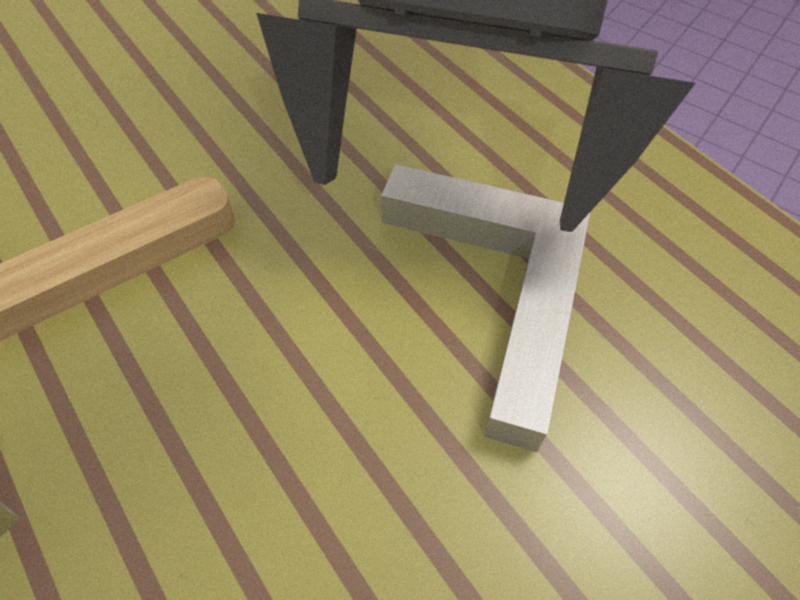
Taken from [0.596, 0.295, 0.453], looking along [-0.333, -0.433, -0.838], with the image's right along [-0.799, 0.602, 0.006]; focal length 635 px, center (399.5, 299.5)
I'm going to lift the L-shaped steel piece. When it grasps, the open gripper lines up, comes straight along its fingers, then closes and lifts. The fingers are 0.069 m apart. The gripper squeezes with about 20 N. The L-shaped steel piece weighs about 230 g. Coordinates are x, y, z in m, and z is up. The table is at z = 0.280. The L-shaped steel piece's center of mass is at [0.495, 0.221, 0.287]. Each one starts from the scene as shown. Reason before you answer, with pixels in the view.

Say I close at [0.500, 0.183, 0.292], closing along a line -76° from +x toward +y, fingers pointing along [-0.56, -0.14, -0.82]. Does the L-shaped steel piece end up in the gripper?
Open fingertips: [349, 150] and [510, 248]
Their height above the table: 0.012 m
Way in: clear.
The fingers overlap it by 0.007 m from their tips.
They meet a corner or a slope.
That's too steep for friction to hold.
Answer: No

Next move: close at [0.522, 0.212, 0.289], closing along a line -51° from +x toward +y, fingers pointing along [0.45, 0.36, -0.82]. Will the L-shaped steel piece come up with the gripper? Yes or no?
Open fingertips: [321, 268] and [537, 314]
Their height above the table: 0.009 m
Way in: a finger hits the L-shaped steel piece at [555, 279].
Answer: No

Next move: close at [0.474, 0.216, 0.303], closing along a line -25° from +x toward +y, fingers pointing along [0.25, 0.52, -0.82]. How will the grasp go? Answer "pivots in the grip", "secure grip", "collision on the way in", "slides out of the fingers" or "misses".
Open fingertips: [450, 215] and [657, 183]
Their height above the table: 0.023 m
Way in: clear.
Between the pads: nothing. They close 0.007 m short of it.
Answer: misses

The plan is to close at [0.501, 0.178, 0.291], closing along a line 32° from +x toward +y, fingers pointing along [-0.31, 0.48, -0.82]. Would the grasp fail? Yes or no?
Open fingertips: [376, 267] and [445, 127]
Their height above the table: 0.011 m
Way in: clear.
The fingers overlap it by 0.008 m from their tips.
Width at the pads: 0.015 m
Once gripped, the pads press on it head-on.
Weight: about 230 g
Center of mass: [507, 271]
The pads can hold that.
Answer: No

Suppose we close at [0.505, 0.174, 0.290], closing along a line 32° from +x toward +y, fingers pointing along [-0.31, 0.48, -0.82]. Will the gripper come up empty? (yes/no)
Open fingertips: [355, 267] and [427, 127]
Their height above the table: 0.010 m
Way in: clear.
The fingers overlap it by 0.005 m from their tips.
Width at the pads: 0.015 m
Once gripped, the pads press on it head-on.
Weight: about 230 g
Center of mass: [507, 271]
The pads can hold that.
Answer: no

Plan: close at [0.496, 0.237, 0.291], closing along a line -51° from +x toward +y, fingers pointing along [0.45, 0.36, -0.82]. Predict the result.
Open fingertips: [433, 276] and [659, 323]
Their height above the table: 0.011 m
Way in: clear.
The fingers overlap it by 0.008 m from their tips.
Width at the pads: 0.015 m
Once gripped, the pads press on it head-on.
Weight: about 230 g
Center of mass: [507, 271]
The pads can hold that.
Answer: It's held firmly, and lifts cleanly.

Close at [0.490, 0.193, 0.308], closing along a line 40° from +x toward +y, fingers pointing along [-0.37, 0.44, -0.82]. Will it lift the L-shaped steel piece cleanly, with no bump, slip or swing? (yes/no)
Open fingertips: [449, 252] and [484, 97]
Their height above the table: 0.028 m
Way in: clear.
Between the pads: nothing. They close 0.012 m short of it.
Answer: no

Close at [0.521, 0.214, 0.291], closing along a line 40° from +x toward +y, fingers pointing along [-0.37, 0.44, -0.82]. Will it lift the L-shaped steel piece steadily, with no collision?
Open fingertips: [407, 391] and [451, 208]
Their height above the table: 0.011 m
Way in: a finger hits the L-shaped steel piece at [425, 190].
Answer: No.
